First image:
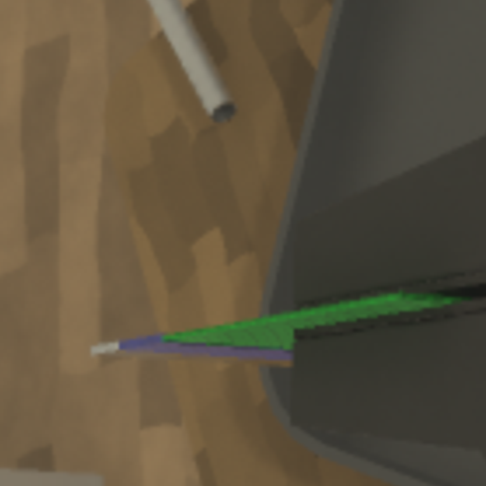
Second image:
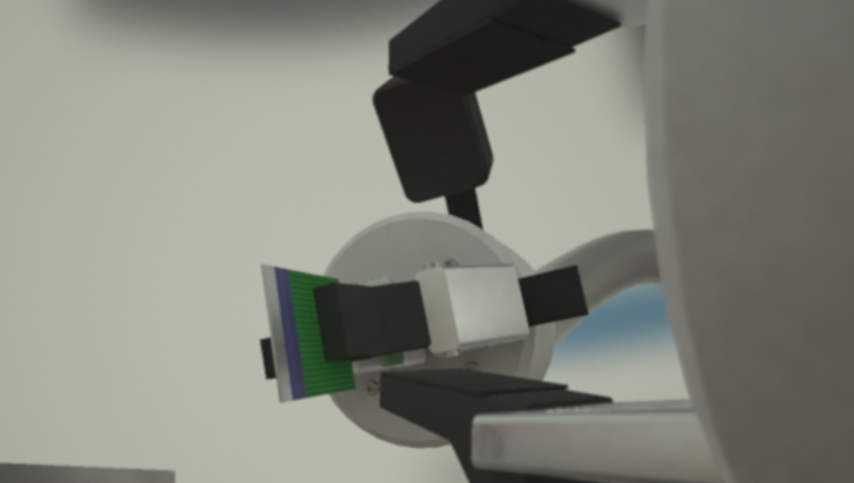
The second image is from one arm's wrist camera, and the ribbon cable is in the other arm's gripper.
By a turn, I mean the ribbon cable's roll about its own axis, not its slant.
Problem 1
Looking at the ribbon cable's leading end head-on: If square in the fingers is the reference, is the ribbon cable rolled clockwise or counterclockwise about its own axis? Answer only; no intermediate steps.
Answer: clockwise
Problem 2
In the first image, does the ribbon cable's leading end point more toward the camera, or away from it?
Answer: away
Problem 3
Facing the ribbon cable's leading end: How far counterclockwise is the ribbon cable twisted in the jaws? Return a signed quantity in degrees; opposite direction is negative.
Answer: -1.6
